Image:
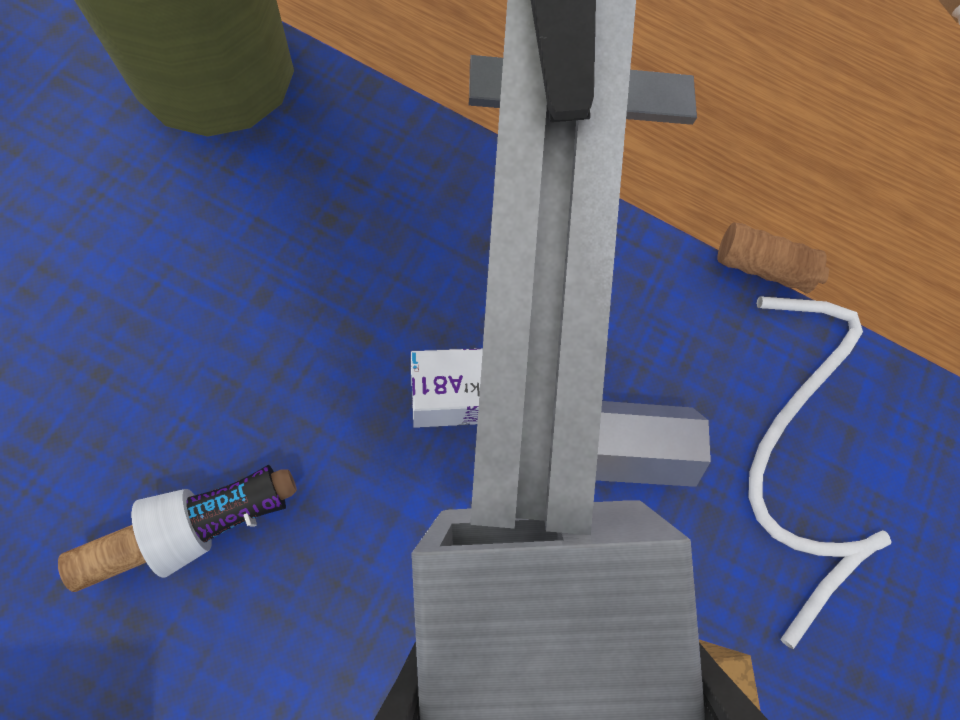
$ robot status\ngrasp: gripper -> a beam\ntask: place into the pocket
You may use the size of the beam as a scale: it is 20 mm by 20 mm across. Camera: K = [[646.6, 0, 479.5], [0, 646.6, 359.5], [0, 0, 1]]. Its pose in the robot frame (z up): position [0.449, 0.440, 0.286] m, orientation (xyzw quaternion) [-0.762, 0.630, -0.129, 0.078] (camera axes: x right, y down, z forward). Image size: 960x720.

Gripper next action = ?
Swing the beam's rear end 8 degrees left and 8 degrees farther from the camera, pivoting on its tip. Shift the beam 5 mm left and 2 mm closer to the camera. Then push it straight in.

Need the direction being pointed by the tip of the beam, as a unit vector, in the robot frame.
[-0.93, -0.13, -0.36]

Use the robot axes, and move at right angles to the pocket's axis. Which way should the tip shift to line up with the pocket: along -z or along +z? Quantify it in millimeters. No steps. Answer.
1 mm +z

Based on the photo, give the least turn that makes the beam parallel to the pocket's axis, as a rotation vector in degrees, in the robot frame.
[-4, 8, 6]

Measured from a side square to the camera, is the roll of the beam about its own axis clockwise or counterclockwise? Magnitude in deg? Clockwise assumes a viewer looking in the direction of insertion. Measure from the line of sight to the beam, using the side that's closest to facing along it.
2 degrees counterclockwise

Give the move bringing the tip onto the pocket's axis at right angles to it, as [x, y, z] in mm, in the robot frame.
[-1.5, 5.0, 1.0]
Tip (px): (529, 511)
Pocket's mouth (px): (502, 531)
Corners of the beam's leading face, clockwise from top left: (477, 492), (579, 500), (590, 535), (470, 524)
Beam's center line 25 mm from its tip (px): (539, 374)
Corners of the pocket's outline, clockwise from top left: (451, 523), (556, 518), (563, 540), (439, 546)
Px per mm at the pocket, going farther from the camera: 1.1
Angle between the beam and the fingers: 11 degrees
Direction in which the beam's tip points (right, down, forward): [-0.07, 0.99, 0.07]
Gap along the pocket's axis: 3 mm
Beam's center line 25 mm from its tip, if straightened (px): (520, 374)
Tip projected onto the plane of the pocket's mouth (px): (530, 527)
